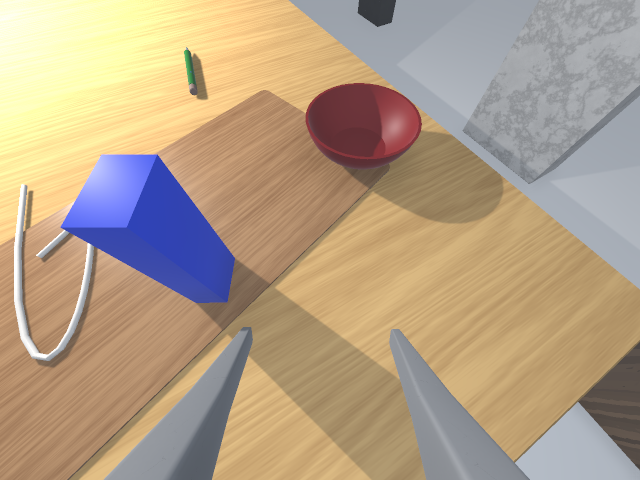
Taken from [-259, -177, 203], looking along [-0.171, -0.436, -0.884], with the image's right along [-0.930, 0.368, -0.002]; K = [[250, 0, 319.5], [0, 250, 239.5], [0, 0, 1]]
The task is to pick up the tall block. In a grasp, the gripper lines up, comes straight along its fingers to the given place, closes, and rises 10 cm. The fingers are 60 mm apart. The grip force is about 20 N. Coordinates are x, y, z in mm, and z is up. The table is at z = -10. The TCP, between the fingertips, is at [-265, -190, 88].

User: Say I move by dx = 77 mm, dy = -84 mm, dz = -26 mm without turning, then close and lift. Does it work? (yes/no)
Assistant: yes

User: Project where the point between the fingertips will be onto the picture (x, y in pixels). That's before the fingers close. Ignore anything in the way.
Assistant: [155, 254]

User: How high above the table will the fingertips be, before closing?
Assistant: 72 mm
